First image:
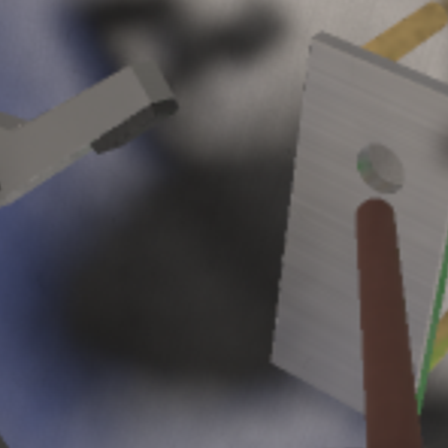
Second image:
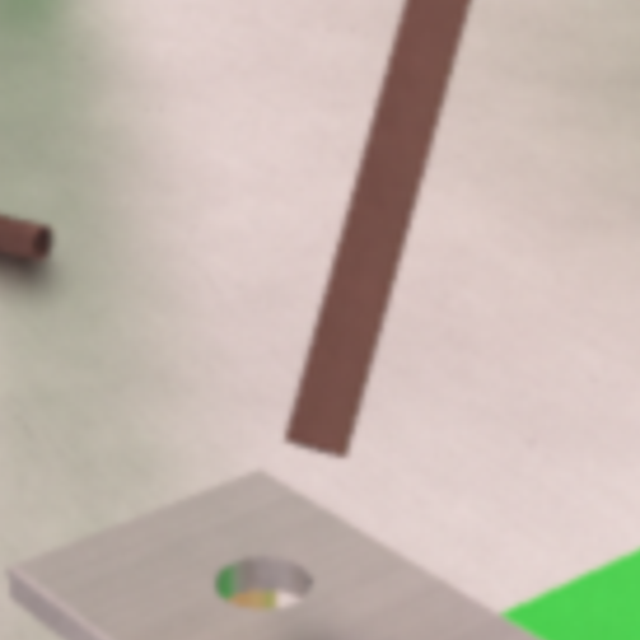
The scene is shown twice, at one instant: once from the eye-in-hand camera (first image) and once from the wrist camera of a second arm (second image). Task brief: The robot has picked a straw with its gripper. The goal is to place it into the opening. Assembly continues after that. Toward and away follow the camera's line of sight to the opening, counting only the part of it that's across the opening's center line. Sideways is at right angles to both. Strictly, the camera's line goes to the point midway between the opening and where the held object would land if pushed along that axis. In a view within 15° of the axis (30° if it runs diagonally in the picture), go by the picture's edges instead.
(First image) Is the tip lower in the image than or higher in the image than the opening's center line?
Lower
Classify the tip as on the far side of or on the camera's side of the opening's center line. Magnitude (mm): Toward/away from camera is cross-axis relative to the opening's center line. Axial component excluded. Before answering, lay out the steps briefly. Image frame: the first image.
The first image: tip at x=375, y=216, opening at x=380, y=169
The second image: tip at x=315, y=449, opening at x=263, y=582
Let g be the gap along the axis, d the offset away from the first image's camera, and s the offset downward in the first image
s ≈ 4.8 mm
In the first image it looks 4.8 mm out along the axis: 0.67 g + 0.74 d - 0.01 s = 4.8
In the second image it looks 11.2 mm out along the axis: 0.85 g - 0.53 d + 0.05 s = 11.2
Solving: g = 10.9 mm, d = -3.3 mm
Final answer: Camera's side, 3.3 mm
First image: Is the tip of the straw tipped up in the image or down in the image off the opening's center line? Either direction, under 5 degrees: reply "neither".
Up
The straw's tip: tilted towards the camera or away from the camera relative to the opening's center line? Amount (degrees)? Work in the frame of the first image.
Away, 30 degrees
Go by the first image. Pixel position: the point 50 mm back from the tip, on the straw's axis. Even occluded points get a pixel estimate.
x=390, y=404
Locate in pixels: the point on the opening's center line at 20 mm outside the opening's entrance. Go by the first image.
x=304, y=229
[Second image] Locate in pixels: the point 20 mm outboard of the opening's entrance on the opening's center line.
x=260, y=372
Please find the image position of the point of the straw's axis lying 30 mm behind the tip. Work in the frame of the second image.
x=407, y=112
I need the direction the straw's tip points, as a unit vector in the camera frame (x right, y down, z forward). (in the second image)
[-0.26, 0.96, -0.07]
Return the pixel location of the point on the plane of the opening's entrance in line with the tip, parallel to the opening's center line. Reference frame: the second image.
x=314, y=559
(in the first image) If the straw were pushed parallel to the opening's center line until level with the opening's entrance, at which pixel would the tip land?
x=413, y=183
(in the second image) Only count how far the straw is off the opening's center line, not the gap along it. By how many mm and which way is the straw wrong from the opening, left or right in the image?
4.5 mm right
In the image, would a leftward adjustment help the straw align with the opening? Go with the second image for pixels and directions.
Yes
